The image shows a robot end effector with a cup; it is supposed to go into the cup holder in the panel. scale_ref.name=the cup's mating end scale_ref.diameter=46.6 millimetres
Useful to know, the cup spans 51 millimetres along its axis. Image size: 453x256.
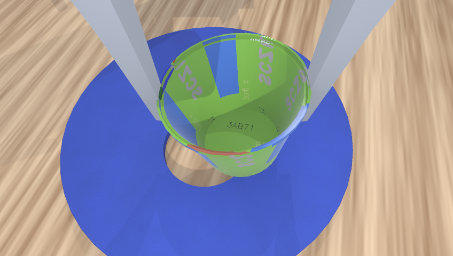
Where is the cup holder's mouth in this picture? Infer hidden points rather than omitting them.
(205, 145)
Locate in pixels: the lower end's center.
(241, 140)
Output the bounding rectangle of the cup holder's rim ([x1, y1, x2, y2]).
[163, 110, 248, 186]
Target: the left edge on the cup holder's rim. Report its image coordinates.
(163, 147)
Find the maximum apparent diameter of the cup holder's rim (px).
85 px
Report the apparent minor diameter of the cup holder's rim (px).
76 px
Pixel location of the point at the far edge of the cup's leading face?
(238, 108)
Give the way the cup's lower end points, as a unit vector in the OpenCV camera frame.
[0.13, 0.50, 0.85]
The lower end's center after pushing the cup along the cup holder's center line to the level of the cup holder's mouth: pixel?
(240, 147)
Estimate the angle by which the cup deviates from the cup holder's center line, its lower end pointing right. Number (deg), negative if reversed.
7
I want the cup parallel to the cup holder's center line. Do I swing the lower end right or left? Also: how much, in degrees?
left, 7°
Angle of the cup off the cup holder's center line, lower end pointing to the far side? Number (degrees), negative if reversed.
-1
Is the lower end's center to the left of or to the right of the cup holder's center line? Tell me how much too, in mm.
right, 22.0 mm
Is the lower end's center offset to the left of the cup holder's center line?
no
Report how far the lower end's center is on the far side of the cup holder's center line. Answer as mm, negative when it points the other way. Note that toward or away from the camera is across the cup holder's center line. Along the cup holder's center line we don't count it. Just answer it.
-2.8
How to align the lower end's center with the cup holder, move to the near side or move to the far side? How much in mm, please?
far side, 2.8 mm
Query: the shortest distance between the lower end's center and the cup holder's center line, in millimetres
22.2 mm
